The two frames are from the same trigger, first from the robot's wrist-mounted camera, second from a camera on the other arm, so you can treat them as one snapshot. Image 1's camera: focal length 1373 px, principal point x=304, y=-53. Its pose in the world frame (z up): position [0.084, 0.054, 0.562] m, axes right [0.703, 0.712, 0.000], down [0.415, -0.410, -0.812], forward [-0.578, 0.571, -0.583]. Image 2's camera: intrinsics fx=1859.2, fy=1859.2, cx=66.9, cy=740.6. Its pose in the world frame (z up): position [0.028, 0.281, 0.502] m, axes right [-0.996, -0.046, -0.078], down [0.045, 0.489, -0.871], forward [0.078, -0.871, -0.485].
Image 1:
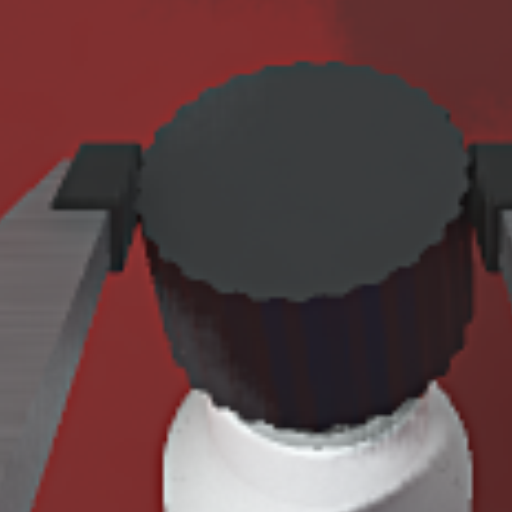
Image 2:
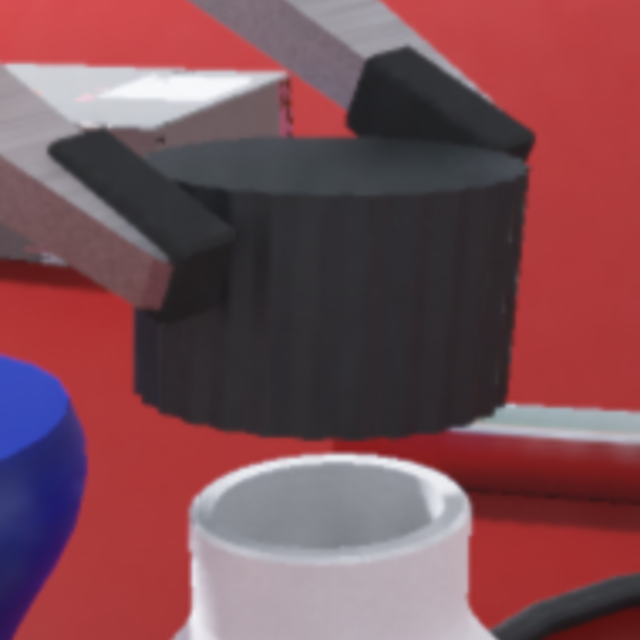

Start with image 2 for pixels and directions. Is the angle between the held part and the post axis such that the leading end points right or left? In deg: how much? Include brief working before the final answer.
Leading end at x=318, y=388
10 mm back along its center line: x=324, y=273
If it were straight, that would be at x=316, y=275
The difference has a component of 7.5 px right
At about 11.77 px/mm, that's 7.5 / 11.77 = 0.6 mm
Its back end leans asin(0.6 / 10) = 3° that way, so its leading end points left
Final answer: left, 3°
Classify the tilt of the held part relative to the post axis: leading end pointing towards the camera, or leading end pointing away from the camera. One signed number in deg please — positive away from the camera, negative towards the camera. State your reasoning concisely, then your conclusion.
Leading end at x=318, y=388
10 mm back along its center line: x=324, y=273
If it were straight, that would be at x=316, y=275
The difference has a component of 2.2 px away from the camera
At about 3.2 px/mm, that's 2.2 / 3.2 = 0.7 mm
Its back end leans asin(0.7 / 10) = 4° that way, so its leading end points towards the camera
Final answer: -4
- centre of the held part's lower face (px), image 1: x=318, y=298
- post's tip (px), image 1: x=318, y=354
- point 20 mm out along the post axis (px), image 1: x=319, y=230
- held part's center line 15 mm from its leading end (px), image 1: x=305, y=199
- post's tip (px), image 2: x=328, y=503
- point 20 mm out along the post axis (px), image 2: x=325, y=284
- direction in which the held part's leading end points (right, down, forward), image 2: [0.01, 0.90, 0.43]
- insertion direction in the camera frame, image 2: [0.08, 0.87, 0.49]
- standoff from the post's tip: 10.6 mm
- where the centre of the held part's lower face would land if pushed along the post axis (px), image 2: x=319, y=500
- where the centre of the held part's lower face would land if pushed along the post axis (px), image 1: x=317, y=362
